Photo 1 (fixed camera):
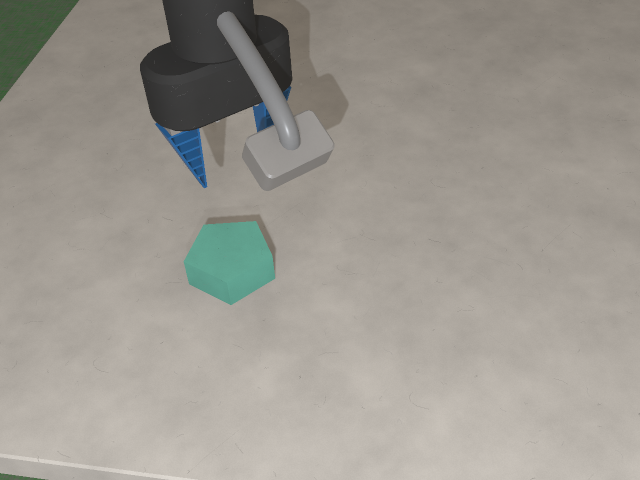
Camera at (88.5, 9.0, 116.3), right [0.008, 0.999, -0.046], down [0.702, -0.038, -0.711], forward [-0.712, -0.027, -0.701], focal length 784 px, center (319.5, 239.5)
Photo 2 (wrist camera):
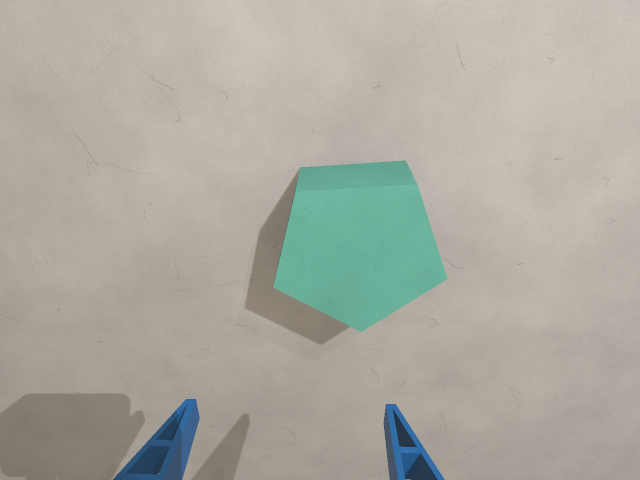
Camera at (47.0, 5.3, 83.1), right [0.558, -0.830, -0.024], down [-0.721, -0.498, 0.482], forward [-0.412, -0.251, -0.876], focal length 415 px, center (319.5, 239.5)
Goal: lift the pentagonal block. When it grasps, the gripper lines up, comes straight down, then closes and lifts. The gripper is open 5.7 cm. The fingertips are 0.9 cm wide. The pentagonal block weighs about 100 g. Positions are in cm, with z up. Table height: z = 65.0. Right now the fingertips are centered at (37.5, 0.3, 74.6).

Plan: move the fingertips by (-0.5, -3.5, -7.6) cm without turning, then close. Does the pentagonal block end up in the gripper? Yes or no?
No

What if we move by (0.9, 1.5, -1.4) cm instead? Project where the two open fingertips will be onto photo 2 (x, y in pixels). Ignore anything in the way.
(179, 337) and (360, 341)

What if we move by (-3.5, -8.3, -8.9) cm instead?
(344, 370) and (443, 372)
